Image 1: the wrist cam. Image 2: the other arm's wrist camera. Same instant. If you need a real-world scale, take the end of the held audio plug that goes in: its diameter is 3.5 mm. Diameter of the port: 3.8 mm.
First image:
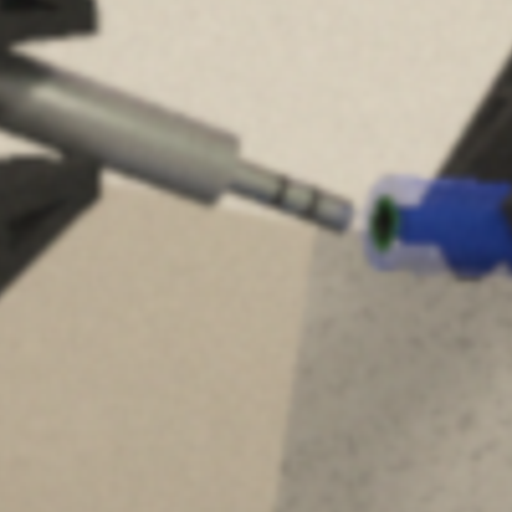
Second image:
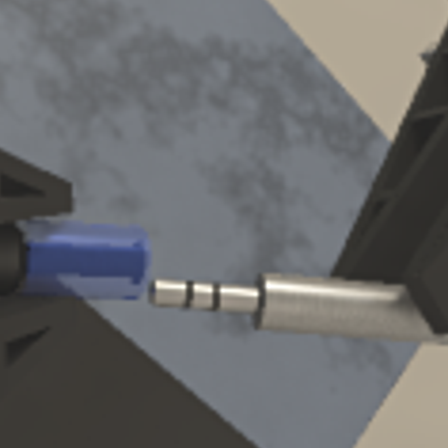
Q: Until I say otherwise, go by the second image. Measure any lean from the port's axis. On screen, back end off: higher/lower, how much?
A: Lower, 3°
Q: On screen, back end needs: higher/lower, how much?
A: Higher, 3°
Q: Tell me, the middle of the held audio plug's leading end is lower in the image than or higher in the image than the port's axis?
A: lower
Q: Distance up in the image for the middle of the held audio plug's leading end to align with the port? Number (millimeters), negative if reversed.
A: 3.6
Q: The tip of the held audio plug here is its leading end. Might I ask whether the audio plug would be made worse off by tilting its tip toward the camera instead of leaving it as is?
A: No
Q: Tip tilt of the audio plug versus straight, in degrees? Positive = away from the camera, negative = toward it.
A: +15°
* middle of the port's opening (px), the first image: x=383, y=222
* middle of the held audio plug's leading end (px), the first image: x=349, y=218
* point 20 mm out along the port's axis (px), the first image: x=189, y=209
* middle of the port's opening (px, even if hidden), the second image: x=136, y=262
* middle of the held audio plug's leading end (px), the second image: x=149, y=291
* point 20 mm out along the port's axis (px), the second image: x=276, y=268
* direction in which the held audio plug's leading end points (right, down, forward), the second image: [-0.96, -0.12, -0.24]
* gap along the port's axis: 1.9 mm
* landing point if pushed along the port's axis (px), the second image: x=135, y=291
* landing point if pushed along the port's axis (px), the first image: x=365, y=219
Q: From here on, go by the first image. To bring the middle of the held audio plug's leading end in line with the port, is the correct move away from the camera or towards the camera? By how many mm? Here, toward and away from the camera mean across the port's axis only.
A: towards, 3.6 mm
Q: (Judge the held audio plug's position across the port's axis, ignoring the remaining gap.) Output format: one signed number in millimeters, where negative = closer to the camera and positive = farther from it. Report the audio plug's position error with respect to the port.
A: 3.6
